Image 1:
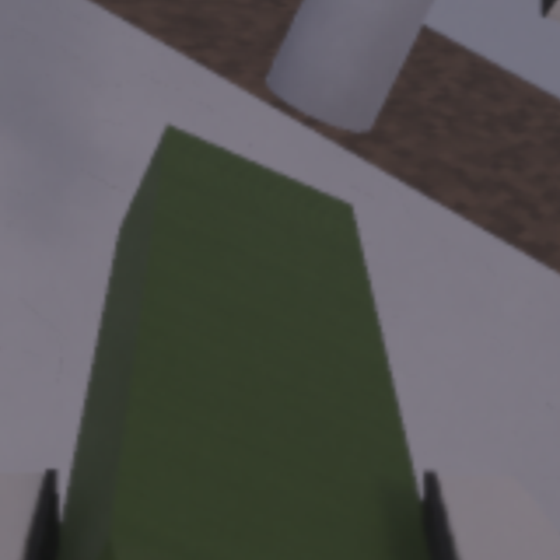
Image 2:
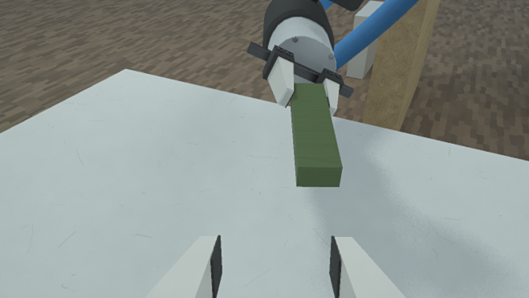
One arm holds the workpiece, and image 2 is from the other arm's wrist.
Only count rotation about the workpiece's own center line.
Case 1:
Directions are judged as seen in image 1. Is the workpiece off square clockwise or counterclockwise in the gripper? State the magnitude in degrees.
clockwise, 24 degrees
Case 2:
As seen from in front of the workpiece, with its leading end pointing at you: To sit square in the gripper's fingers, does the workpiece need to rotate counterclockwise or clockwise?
clockwise
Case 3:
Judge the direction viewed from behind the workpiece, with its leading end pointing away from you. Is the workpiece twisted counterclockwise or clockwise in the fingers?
clockwise
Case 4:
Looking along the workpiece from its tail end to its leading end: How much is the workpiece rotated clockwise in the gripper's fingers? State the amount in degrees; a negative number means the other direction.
24
